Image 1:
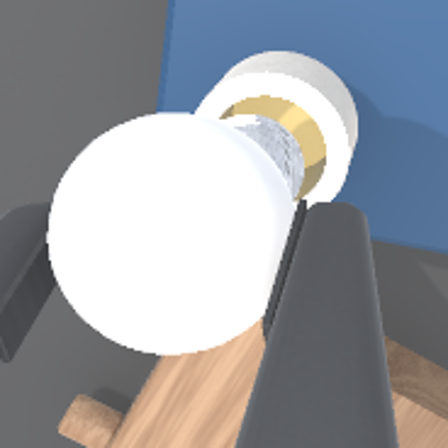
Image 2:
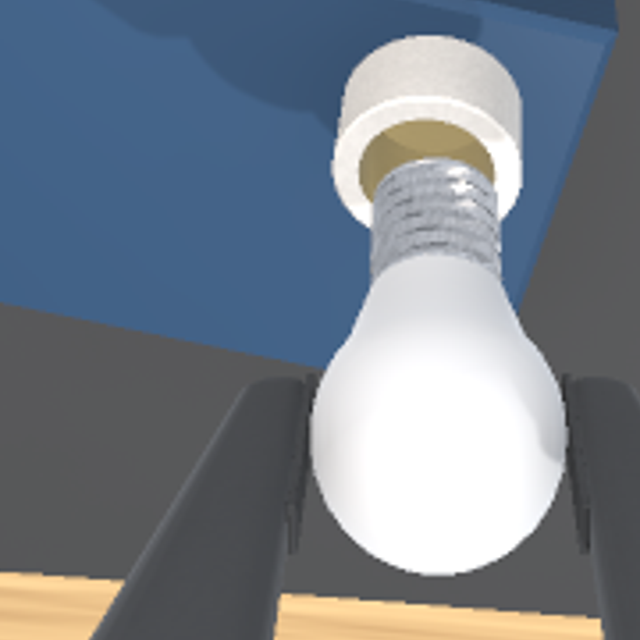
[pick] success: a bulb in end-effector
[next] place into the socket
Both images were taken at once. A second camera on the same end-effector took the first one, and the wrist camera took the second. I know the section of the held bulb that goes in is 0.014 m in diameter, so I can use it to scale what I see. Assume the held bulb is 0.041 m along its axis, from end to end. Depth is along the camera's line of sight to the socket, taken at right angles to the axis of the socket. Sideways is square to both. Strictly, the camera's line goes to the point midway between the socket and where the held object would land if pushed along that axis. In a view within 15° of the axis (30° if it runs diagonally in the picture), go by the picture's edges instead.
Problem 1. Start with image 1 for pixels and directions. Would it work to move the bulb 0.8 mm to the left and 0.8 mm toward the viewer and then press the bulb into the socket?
No. That move goes the wrong way. Tilt the bulb's rear end 6° to the right and 4° away from the viewer, pivoting on its leading end. Shift the bulb 0.8 mm to the right and 0.8 mm toward the viewer. Then push it straight in.
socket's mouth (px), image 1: [268, 151]
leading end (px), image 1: [253, 164]
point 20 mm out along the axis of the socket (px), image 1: [236, 209]
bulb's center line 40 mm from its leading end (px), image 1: [135, 269]
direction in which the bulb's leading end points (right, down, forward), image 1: [0.09, -0.24, 0.97]
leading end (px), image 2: [434, 199]
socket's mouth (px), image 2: [426, 175]
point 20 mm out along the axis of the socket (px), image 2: [416, 303]
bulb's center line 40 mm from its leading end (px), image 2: [440, 542]
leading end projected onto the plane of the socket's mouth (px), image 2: [436, 173]
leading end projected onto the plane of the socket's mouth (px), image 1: [260, 153]
